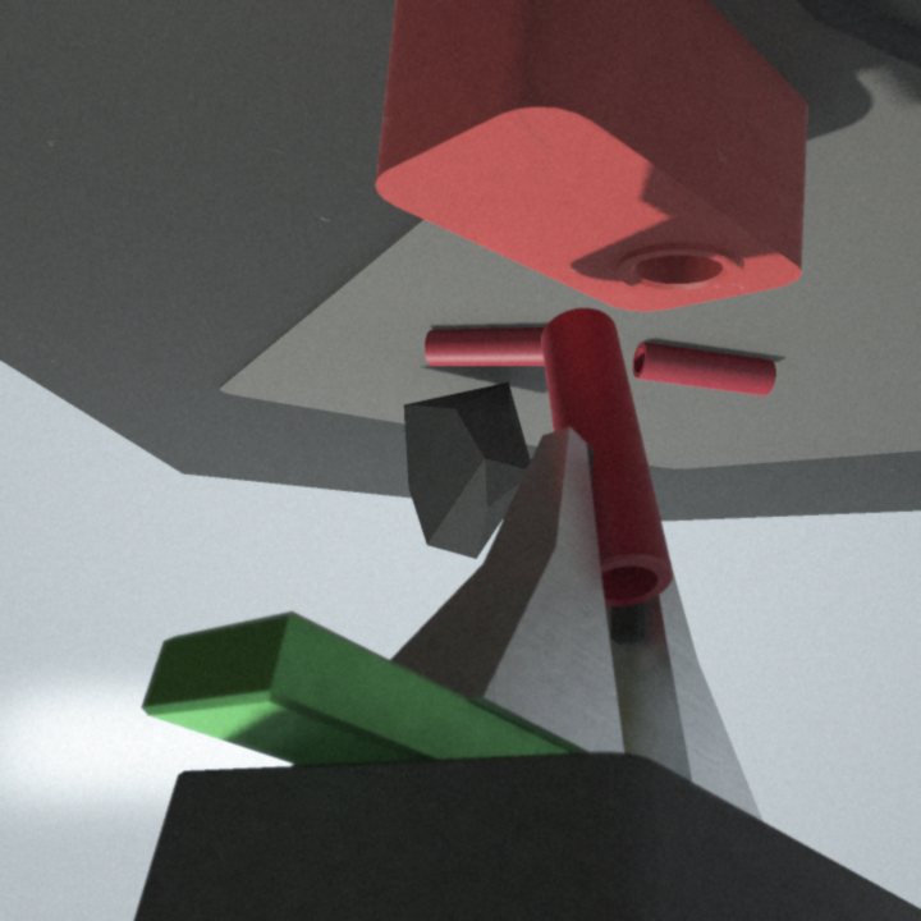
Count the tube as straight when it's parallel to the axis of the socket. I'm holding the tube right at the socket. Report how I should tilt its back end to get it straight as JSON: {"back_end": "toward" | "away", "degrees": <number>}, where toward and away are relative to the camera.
{"back_end": "away", "degrees": 31}

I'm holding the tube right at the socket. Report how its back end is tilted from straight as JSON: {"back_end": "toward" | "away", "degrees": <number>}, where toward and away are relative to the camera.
{"back_end": "toward", "degrees": 31}

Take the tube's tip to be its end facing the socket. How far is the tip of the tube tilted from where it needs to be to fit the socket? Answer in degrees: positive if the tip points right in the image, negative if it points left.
-12°

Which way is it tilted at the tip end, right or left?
left

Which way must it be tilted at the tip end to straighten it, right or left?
right

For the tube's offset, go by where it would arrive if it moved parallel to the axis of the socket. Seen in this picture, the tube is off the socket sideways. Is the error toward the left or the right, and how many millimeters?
Toward the left, 15.0 mm

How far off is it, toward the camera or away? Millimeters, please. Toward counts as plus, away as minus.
-2.4 mm

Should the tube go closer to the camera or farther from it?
Closer

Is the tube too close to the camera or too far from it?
Too far
